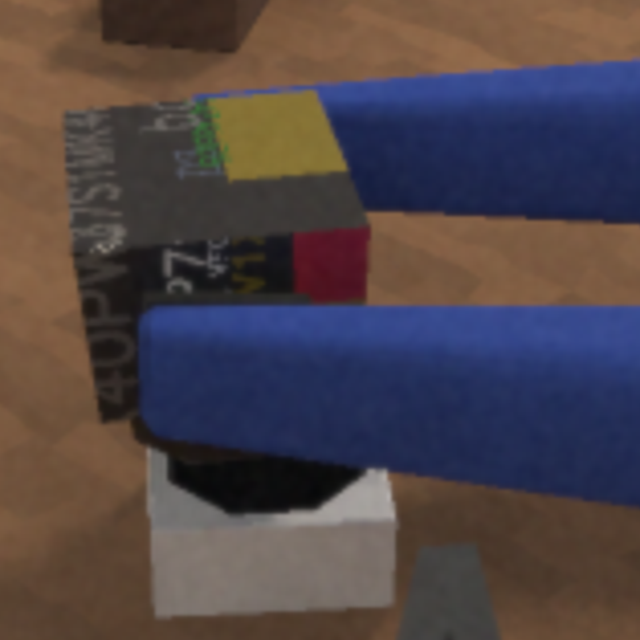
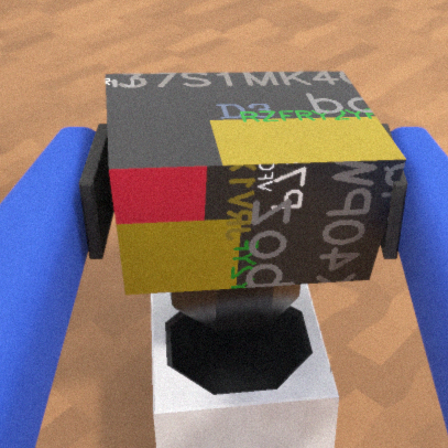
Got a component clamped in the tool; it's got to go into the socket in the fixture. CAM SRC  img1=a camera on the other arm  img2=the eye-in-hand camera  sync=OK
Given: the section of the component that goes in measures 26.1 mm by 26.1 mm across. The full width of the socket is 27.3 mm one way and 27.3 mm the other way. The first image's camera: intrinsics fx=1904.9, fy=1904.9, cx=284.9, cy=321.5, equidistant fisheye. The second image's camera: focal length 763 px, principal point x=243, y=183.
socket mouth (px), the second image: x=237, y=337
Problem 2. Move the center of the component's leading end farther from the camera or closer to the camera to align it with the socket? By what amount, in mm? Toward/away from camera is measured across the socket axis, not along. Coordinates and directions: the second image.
6.7 mm closer
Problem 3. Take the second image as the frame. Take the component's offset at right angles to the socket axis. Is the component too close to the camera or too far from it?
Too far
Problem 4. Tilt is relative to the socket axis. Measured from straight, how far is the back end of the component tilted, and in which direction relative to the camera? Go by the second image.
2°, away from the camera
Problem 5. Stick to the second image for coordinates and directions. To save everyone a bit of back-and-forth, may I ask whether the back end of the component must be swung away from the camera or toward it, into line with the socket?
Toward
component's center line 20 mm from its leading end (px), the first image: x=212, y=295
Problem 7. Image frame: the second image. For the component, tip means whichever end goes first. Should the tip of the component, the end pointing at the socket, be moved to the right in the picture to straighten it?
Yes
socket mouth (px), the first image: x=265, y=453
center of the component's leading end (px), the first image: x=219, y=416
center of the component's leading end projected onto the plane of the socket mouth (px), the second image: x=232, y=314
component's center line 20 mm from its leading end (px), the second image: x=237, y=207
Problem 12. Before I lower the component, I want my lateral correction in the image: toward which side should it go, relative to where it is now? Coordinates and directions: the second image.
The right.
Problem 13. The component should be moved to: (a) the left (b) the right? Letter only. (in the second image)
b
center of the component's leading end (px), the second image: x=231, y=288
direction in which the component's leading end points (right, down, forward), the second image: [-0.06, 0.86, 0.51]
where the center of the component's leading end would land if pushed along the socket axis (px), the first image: x=220, y=457
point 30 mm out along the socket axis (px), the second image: x=236, y=218
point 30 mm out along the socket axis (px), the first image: x=265, y=280
